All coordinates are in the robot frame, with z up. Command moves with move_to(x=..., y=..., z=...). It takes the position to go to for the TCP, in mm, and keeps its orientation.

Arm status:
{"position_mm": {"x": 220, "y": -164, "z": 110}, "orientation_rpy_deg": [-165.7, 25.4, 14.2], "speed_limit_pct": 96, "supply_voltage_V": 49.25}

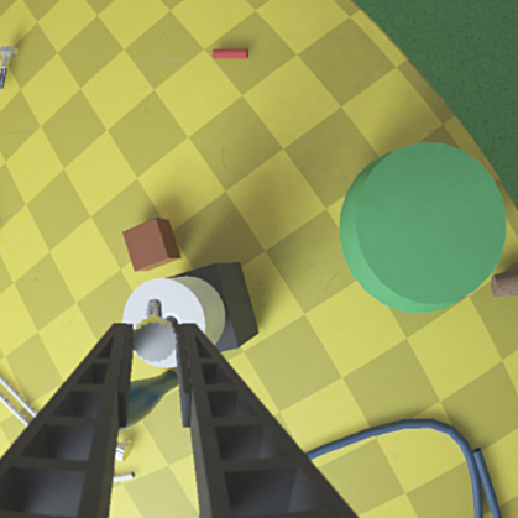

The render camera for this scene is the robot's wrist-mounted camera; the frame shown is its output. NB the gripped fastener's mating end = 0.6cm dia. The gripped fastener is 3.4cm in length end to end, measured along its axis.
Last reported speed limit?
96%
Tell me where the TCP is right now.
{"x": 220, "y": -164, "z": 110}
